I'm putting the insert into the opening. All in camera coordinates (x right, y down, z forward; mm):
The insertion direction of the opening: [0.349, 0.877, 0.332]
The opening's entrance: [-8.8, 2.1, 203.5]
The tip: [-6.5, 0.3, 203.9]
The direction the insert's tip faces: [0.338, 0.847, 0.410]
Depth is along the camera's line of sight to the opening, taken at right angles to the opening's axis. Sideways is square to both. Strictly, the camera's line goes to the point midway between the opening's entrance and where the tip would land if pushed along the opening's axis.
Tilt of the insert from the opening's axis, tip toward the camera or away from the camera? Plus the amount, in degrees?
4.8° away

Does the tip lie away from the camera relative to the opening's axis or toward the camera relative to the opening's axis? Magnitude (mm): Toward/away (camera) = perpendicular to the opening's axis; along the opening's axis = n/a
0.5 mm away

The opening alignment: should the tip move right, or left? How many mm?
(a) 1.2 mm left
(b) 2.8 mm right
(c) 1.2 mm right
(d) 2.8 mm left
d
